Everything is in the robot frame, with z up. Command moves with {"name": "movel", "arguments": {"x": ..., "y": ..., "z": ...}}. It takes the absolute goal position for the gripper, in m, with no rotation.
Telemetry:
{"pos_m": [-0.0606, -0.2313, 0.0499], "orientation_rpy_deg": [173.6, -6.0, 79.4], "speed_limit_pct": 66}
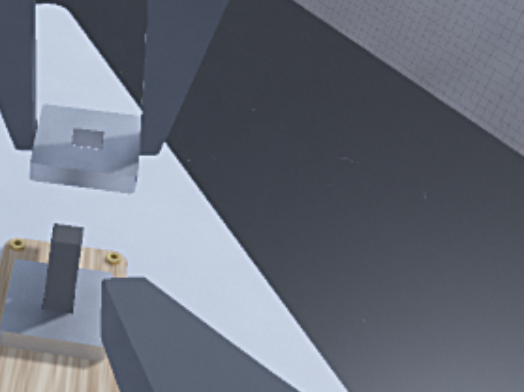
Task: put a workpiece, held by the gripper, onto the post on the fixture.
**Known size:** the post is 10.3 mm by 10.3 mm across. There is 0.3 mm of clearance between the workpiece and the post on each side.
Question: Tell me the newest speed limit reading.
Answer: 66%
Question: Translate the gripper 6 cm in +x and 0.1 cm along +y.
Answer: {"name": "movel", "arguments": {"x": -0.0006, "y": -0.2303, "z": 0.0499}}
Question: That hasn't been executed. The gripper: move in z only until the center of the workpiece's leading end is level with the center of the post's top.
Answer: {"name": "movel", "arguments": {"x": -0.0606, "y": -0.2313, "z": 0.0451}}
